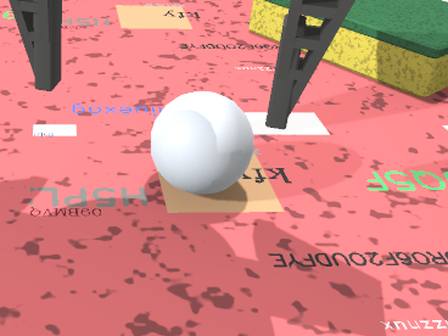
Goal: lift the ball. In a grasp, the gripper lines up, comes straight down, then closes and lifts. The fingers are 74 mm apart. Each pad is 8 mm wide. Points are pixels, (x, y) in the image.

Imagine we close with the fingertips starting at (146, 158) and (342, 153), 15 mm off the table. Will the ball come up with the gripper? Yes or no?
Yes
